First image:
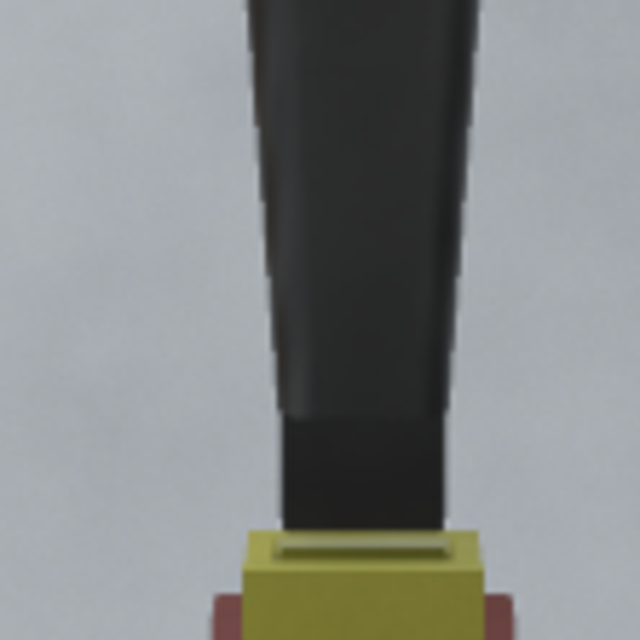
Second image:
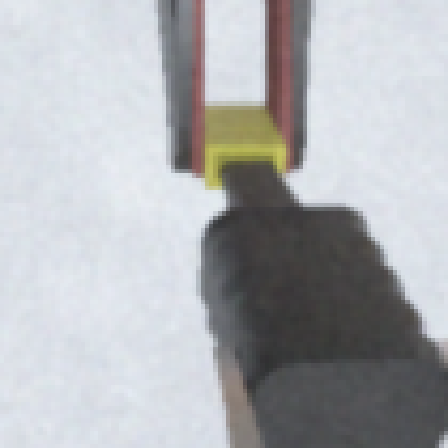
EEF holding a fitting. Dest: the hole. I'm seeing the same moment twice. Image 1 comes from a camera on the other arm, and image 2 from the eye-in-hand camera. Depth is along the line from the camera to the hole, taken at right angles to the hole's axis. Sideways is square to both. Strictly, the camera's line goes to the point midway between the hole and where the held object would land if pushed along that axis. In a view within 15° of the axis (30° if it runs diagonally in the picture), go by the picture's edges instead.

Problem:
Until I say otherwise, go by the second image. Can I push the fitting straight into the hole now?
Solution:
Yes. It's lined up and straight, so push it straight in.
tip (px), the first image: x=363, y=524
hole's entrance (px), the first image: x=363, y=550
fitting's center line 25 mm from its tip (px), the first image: x=363, y=29
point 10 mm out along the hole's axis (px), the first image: x=363, y=362
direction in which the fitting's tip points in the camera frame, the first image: [0.00, 0.93, 0.37]
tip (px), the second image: x=247, y=171
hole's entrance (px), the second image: x=245, y=168
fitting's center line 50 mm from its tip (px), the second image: x=303, y=309
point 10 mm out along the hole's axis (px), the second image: x=254, y=190
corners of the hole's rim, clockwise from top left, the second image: x=218, y=157, x=273, y=156, x=272, y=178, x=218, y=179
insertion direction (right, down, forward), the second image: [-0.01, -0.23, 0.97]
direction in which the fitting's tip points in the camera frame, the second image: [-0.01, -0.23, 0.97]
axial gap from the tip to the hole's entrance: 1 mm
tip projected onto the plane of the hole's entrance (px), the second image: x=245, y=168
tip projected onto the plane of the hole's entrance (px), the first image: x=363, y=550
